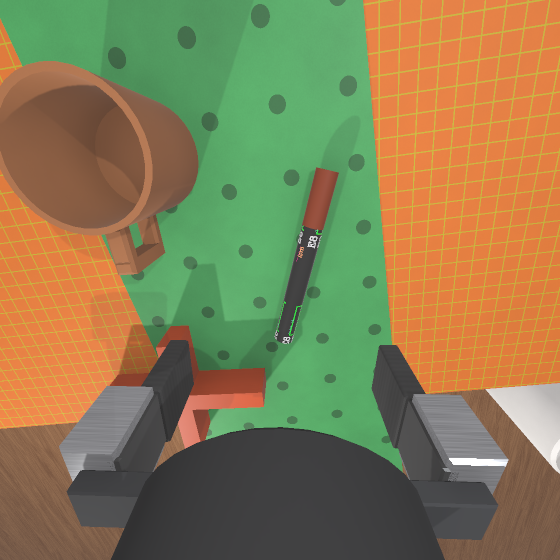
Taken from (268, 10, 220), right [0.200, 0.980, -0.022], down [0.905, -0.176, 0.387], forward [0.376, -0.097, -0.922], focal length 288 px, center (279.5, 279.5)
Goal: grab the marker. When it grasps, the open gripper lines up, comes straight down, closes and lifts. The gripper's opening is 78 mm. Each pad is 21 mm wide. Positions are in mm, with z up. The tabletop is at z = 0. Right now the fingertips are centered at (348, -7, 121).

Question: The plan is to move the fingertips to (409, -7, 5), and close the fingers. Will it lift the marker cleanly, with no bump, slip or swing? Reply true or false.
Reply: true
